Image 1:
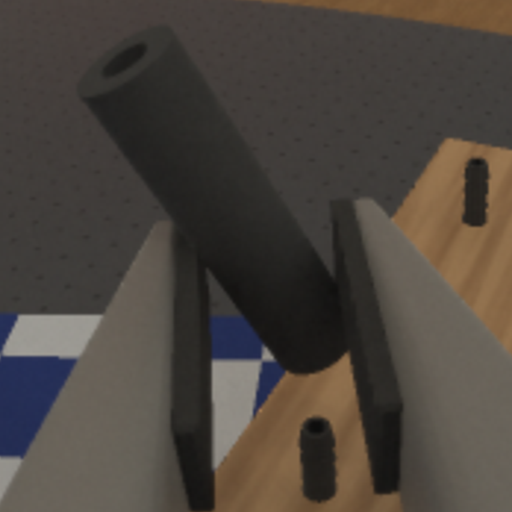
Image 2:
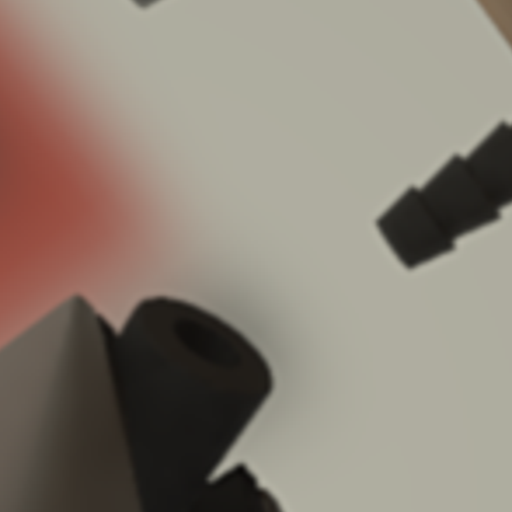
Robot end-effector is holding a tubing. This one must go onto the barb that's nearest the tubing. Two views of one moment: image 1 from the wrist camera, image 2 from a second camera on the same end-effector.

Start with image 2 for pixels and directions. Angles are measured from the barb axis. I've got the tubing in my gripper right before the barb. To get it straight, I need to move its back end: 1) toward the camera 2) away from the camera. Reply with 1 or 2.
1
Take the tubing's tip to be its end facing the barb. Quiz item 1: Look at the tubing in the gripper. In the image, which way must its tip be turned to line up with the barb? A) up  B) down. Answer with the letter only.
B
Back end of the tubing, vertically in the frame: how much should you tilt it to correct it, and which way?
20.2°, up
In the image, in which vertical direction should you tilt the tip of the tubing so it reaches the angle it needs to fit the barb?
Down
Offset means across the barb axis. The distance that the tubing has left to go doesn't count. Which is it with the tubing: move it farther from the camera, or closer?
Move it closer to the camera, 1 mm.
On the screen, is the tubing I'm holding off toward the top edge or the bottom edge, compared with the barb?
top
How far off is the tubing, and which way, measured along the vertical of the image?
2 mm toward the top
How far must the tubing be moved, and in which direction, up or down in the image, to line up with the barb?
2 mm down
